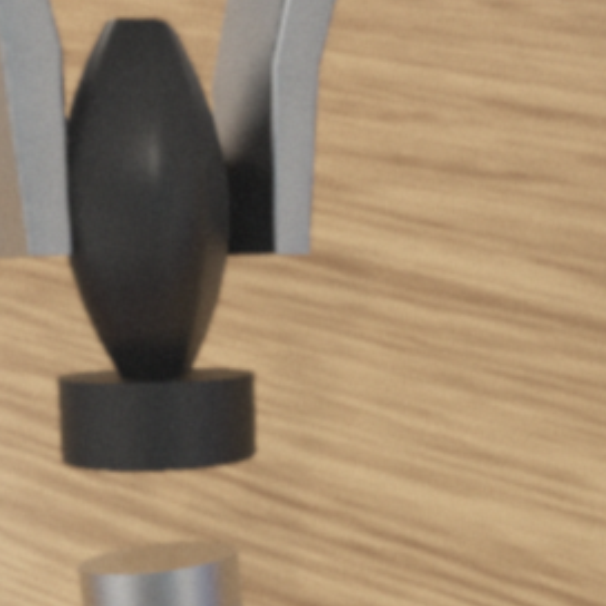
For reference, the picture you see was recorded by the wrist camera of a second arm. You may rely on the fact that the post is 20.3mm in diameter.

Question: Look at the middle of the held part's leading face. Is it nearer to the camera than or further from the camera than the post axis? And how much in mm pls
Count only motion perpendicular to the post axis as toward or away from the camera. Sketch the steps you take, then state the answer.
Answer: Leading end at [160, 457], post at [158, 556]
Gap along the axis ≈ 11.9 mm
Pushed straight on, it lands at [169, 544]
Its miss has a component of 10.8 px further from the camera
Scale that way ≈ 1.34 px/mm
Offset = 10.8 / 1.34 = 8.1 mm
Final answer: Further, 8.1 mm
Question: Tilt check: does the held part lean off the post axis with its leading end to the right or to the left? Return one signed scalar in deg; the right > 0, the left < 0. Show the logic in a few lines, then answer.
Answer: Leading end at [160, 457]
50 mm back along its center line: [145, 67]
If it were straight, that would be at [118, 71]
The difference has a component of 26.3 px to the right
At about 7.93 px/mm, that's 26.3 / 7.93 = 3.3 mm
Its back end leans asin(3.3 / 50) = 4° that way, so its leading end points to the left
Final answer: -4
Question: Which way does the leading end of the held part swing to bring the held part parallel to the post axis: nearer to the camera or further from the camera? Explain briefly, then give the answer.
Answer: Leading end at [160, 457]
50 mm back along its center line: [145, 67]
If it were straight, that would be at [118, 71]
The difference has a component of 4.1 px nearer to the camera
At about 1.71 px/mm, that's 4.1 / 1.71 = 2.4 mm
Its back end leans asin(2.4 / 50) = 3° that way, so its leading end points further from the camera
Final answer: Nearer
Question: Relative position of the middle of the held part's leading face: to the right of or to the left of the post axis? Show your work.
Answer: Leading end at [160, 457], post at [158, 556]
Gap along the axis ≈ 11.9 mm
Pushed straight on, it lands at [169, 544]
Its miss has a component of 12.2 px to the right
Scale that way ≈ 7.73 px/mm
Offset = 12.2 / 7.73 = 1.6 mm
Final answer: Right
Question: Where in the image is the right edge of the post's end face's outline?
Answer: [237, 547]
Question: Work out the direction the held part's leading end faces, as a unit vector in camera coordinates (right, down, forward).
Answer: [0.01, 0.99, 0.16]
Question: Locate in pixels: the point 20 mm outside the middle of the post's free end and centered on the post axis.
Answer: [141, 401]
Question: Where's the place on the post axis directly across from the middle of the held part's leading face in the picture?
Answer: [148, 464]
